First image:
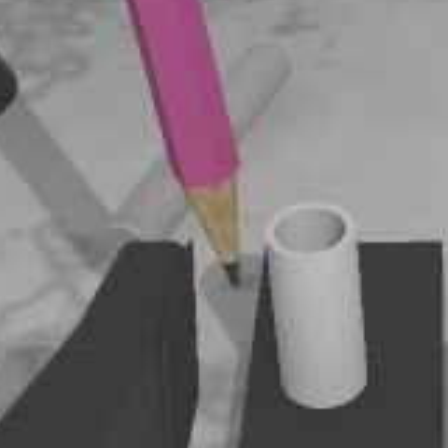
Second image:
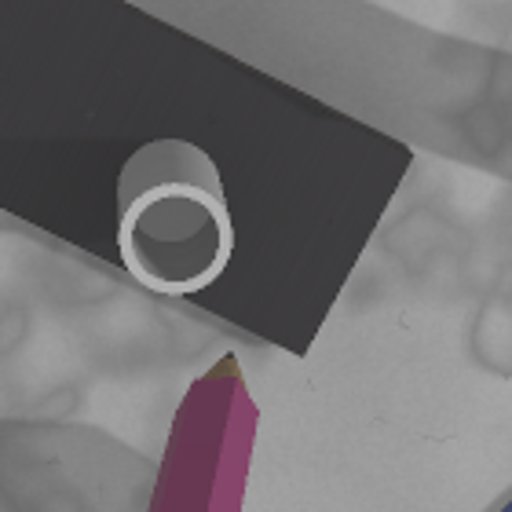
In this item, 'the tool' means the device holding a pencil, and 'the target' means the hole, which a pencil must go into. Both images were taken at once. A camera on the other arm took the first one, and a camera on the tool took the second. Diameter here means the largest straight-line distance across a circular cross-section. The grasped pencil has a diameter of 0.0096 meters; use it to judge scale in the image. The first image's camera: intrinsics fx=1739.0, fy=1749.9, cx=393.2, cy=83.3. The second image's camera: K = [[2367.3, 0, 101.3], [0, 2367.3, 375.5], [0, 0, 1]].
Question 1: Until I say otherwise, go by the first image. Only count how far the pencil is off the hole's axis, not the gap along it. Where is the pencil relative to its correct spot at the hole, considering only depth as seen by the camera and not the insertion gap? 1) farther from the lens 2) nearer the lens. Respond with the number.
2
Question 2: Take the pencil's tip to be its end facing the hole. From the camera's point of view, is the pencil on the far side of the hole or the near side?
The near side
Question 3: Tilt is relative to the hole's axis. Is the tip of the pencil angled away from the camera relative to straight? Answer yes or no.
no
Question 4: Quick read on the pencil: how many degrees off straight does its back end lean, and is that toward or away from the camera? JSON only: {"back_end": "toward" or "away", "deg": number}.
{"back_end": "away", "deg": 6}
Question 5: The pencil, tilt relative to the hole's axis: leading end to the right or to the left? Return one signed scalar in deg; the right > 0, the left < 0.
6
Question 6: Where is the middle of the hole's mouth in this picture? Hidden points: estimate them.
[310, 230]
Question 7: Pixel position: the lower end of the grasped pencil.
[236, 285]
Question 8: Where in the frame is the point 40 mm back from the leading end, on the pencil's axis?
[173, 38]
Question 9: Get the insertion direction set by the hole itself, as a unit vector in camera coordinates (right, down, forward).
[0.05, 0.83, 0.56]
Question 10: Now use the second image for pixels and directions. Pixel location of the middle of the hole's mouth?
[175, 239]
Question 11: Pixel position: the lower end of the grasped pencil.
[230, 355]
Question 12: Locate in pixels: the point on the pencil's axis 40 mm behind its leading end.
[201, 480]
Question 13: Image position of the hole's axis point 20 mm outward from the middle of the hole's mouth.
[181, 278]
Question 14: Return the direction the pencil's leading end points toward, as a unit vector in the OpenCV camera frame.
[0.13, -0.34, 0.93]
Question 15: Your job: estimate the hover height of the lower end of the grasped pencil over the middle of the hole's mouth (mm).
0.2 mm
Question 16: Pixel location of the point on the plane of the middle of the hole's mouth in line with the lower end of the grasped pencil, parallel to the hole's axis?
[230, 354]
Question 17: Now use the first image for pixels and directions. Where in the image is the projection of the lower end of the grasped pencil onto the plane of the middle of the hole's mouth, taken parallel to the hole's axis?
[236, 287]
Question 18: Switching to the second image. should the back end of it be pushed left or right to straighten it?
right
